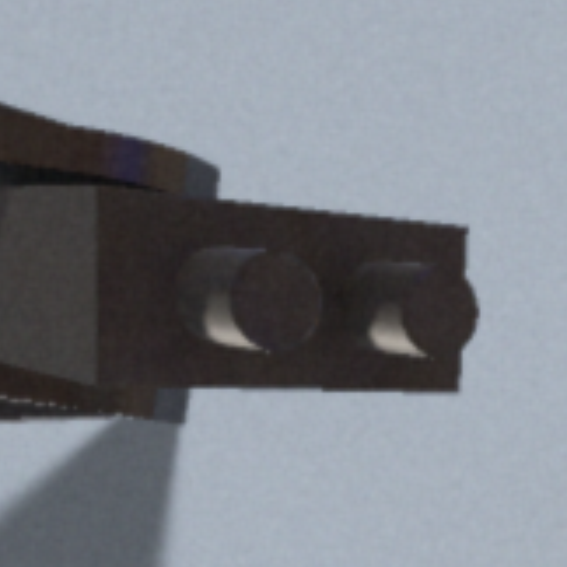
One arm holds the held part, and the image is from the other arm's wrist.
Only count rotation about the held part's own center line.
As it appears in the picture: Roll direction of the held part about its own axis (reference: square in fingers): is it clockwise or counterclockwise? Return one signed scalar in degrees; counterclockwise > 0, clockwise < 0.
8
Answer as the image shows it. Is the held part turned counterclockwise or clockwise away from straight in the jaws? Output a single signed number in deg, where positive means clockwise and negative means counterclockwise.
-8
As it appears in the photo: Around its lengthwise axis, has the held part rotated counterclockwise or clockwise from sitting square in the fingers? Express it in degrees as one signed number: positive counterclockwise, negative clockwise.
8
